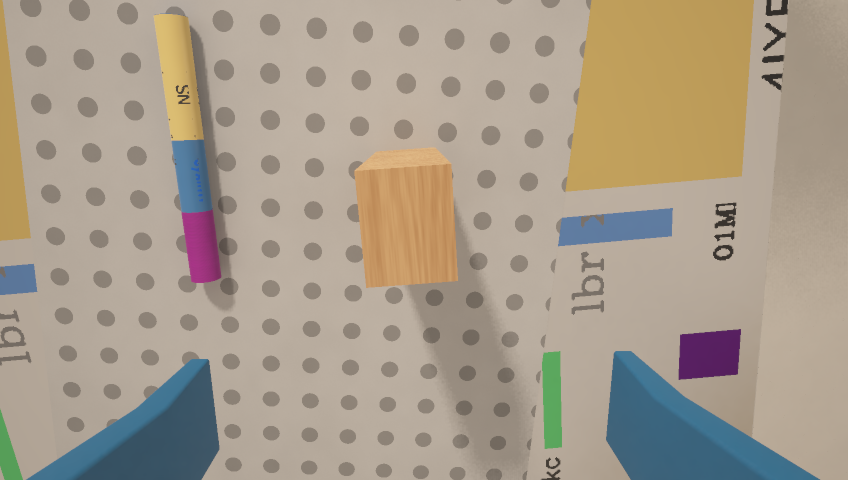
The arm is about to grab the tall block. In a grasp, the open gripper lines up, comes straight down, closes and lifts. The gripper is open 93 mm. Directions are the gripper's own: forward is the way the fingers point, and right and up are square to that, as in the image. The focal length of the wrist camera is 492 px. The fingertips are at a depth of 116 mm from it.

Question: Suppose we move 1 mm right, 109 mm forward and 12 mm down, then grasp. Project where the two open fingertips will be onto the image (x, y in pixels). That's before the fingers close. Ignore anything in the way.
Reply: (312, 294) and (516, 291)

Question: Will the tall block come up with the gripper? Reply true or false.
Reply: false
